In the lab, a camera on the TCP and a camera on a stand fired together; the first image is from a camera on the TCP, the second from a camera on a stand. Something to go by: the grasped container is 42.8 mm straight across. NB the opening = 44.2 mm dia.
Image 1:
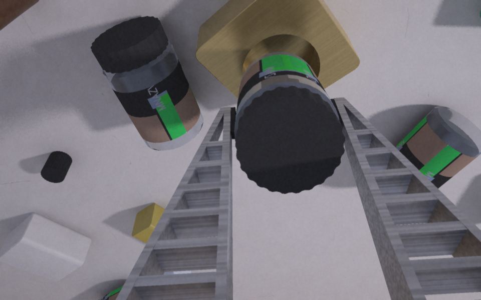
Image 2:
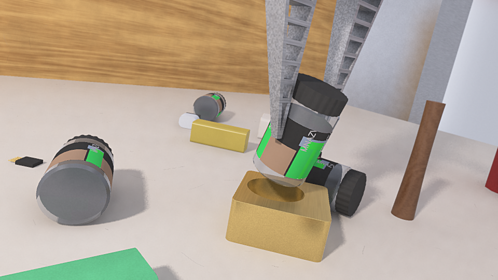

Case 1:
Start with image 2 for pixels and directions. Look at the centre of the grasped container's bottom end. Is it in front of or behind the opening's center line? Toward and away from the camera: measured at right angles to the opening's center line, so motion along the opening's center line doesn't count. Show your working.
Image 2: leading end at (277, 170), opening at (275, 189)
Image 1: leading end at (278, 90), opening at (281, 70)
Let g be the gap along the axis, d the offset away from image 2's camera, and s the offset to the right in image 2
s ≈ -1.6 mm
In image 2 it looks 13.9 mm out along the axis: 0.94 g + 0.35 d = 13.9
In image 1 it looks -3.7 mm across the axis (right is positive): -0.88 d - 0.47 s = -3.7
Solving: g = 12.9 mm, d = 5.1 mm
Answer: behind

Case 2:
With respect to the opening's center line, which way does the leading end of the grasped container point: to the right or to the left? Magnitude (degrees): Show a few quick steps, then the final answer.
Leading end at (277, 170)
50 mm back along its center line: (306, 114)
If it were straight, that would be at (290, 106)
The difference has a component of 17.3 px to the right
At about 1.4 px/mm, that's 17.3 / 1.4 = 12.4 mm
Its rear end leans asin(12.4 / 50) = 14° that way, so its leading end points to the left
Answer: 14 degrees left

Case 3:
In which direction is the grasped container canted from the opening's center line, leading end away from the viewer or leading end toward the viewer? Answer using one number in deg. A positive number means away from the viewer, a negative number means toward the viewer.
9
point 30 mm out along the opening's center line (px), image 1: (286, 101)
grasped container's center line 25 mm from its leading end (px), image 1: (281, 105)
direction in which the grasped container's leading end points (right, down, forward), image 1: [0.03, -0.45, 0.89]
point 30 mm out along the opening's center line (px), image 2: (283, 151)
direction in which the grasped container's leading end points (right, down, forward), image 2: [-0.38, 0.83, 0.40]
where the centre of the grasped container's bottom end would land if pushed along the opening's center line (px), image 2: (274, 186)
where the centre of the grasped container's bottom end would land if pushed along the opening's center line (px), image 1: (276, 77)

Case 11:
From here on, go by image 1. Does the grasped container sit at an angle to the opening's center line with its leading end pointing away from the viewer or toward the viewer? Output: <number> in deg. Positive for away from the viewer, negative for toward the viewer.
17

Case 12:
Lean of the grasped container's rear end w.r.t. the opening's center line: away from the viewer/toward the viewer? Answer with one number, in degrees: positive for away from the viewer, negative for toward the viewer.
-17

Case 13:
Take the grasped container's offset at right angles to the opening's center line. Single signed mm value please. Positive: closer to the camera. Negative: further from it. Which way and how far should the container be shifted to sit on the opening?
3.8
